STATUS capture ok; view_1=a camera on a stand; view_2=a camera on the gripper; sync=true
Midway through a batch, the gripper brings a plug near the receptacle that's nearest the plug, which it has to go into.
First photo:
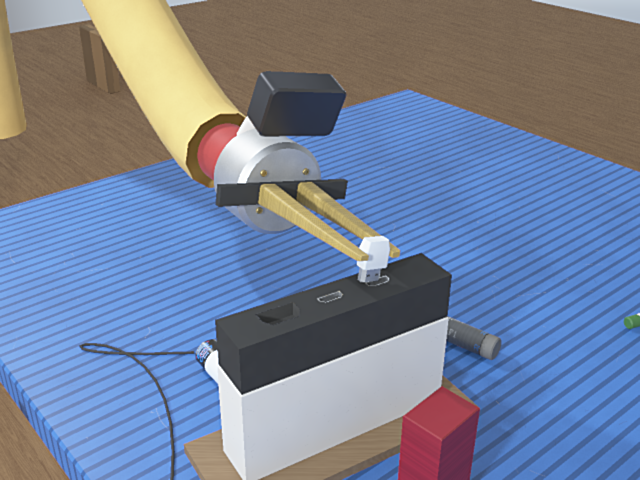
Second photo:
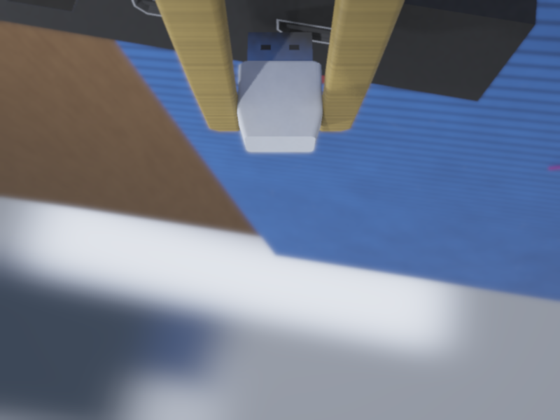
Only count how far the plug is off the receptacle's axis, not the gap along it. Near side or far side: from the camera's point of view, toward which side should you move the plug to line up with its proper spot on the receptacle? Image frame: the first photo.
Far side
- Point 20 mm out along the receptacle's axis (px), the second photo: [293, 111]
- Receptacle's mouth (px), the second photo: [310, 32]
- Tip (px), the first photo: [369, 280]
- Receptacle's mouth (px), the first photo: [378, 281]
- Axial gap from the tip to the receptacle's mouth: 2.9 mm
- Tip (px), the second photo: [279, 38]
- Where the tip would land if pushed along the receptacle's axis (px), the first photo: [369, 284]
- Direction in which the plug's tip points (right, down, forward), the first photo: [-0.14, 0.93, 0.35]
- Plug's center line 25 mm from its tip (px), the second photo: [279, 137]
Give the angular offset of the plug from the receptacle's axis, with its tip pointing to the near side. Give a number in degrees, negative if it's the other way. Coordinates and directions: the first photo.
10
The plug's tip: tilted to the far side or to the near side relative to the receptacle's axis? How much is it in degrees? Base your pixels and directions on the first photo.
Near side, 10 degrees
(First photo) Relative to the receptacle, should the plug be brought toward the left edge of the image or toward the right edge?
It should be brought toward the right edge.
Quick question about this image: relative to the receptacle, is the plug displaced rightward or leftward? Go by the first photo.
It's displaced leftward.
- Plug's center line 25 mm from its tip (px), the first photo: [376, 241]
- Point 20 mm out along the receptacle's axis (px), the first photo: [379, 253]
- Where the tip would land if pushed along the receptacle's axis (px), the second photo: [282, 27]
